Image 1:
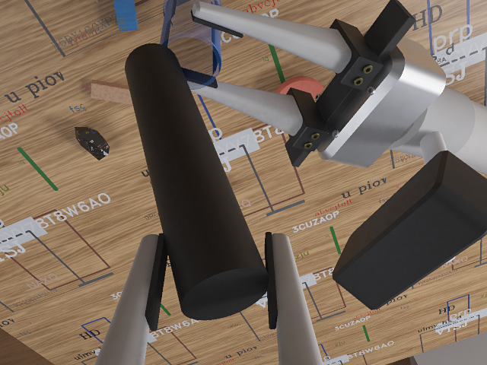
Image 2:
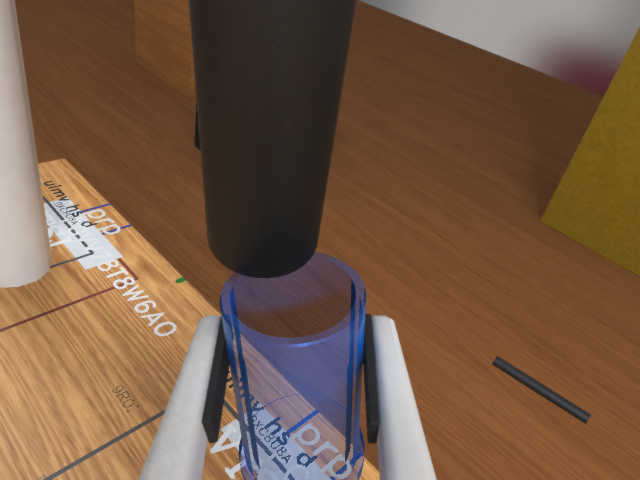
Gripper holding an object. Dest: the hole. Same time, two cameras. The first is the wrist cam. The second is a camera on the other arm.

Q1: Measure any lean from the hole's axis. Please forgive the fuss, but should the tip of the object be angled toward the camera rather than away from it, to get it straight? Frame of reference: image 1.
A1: Yes
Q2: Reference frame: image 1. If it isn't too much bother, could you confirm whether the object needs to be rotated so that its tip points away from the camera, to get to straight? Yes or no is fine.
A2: No
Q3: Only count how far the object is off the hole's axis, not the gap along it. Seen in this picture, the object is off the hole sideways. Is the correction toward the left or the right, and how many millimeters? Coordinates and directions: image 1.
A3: Toward the right, 16.5 mm
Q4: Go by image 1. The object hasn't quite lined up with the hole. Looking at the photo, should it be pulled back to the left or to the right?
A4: It should be pulled back to the right.
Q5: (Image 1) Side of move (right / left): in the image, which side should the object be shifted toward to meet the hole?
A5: Right
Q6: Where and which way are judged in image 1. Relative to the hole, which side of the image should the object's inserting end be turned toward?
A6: Right
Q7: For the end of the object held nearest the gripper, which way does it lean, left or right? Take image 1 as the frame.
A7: right
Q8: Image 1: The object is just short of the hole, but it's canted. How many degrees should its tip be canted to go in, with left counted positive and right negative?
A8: -14°
